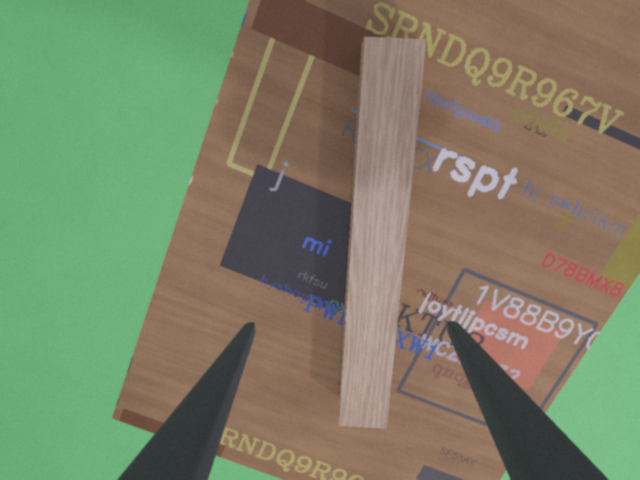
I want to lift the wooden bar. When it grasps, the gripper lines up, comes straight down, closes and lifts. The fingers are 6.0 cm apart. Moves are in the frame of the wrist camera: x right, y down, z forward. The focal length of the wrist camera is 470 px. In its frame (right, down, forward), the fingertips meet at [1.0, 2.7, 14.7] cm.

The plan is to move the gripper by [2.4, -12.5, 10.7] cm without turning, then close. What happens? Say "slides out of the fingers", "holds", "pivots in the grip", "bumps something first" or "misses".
holds

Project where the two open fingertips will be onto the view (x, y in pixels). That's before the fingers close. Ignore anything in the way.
[327, 60] and [439, 56]

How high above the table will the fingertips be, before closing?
0.7 cm

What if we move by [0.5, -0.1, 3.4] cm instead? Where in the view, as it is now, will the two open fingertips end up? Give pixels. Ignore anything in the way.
[279, 309] and [435, 308]

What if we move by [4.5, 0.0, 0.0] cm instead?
[396, 327] and [591, 326]
